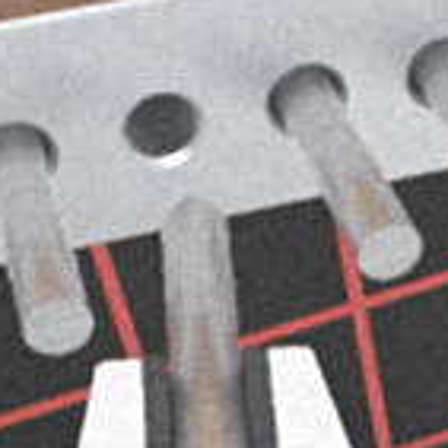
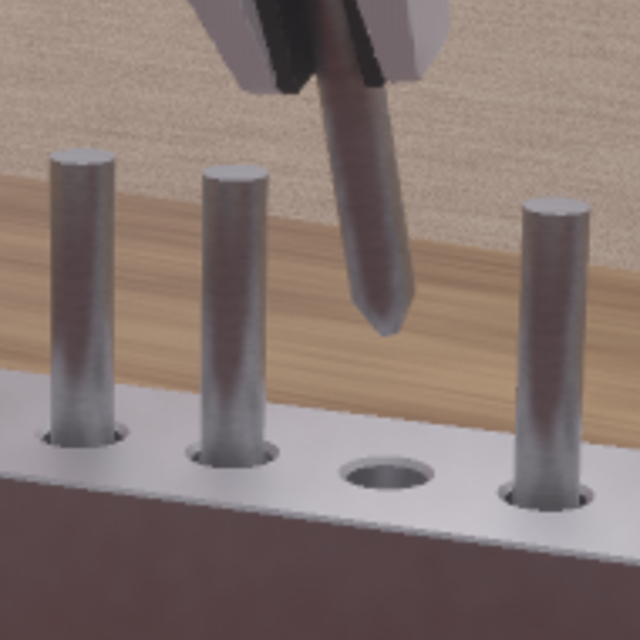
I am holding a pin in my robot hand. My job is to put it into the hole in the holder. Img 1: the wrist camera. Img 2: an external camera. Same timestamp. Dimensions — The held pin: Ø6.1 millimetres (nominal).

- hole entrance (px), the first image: [163, 129]
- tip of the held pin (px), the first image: [192, 203]
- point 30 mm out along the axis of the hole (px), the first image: [235, 308]
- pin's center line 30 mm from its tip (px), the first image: [209, 420]
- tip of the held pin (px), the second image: [389, 333]
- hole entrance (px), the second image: [386, 472]
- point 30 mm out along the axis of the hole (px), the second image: [394, 158]
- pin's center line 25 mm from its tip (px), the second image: [348, 66]
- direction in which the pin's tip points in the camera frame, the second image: [0.14, 0.98, 0.16]
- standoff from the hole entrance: 13.5 mm
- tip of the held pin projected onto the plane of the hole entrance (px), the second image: [386, 472]
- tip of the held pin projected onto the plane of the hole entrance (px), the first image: [163, 130]

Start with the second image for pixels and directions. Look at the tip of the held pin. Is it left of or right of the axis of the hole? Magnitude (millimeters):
0.0 mm

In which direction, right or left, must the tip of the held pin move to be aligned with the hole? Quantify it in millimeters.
0.0 mm

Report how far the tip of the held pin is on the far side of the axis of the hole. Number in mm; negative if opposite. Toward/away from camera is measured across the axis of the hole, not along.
0.0
